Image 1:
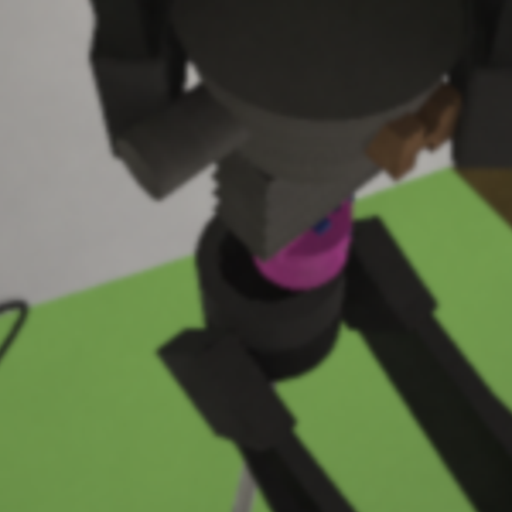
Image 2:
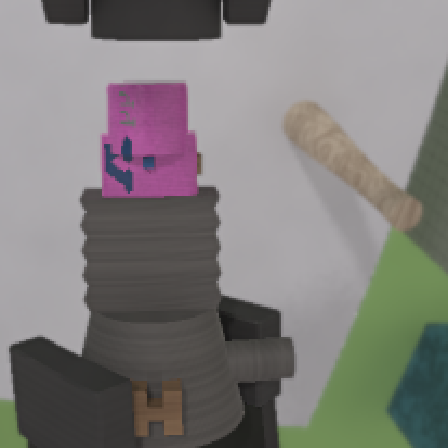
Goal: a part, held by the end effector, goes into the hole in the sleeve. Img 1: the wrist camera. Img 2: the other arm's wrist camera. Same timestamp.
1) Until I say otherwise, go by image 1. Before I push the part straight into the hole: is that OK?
No. Swing the part's back end 4.5° further from the camera, pivoting on its tip. Shift the part 4.5 mm to the left and 2.8 mm further from the camera. Then guide it straight in.
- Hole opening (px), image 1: [270, 255]
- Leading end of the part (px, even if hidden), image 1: [299, 247]
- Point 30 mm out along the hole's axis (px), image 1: [266, 148]
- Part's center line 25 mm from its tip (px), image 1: [306, 166]
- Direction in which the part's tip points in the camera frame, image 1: [-0.06, 0.60, 0.80]
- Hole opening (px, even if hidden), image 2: [156, 37]
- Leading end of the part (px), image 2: [146, 82]
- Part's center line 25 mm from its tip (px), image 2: [150, 222]
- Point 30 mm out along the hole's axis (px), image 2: [156, 197]
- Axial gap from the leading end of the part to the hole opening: 7.7 mm
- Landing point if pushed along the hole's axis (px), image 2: [146, 39]
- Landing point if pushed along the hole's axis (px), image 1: [299, 271]
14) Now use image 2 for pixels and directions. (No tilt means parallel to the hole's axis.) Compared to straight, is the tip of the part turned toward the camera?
No
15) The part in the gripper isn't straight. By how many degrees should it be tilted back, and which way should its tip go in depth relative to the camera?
4.7°, tip toward the camera
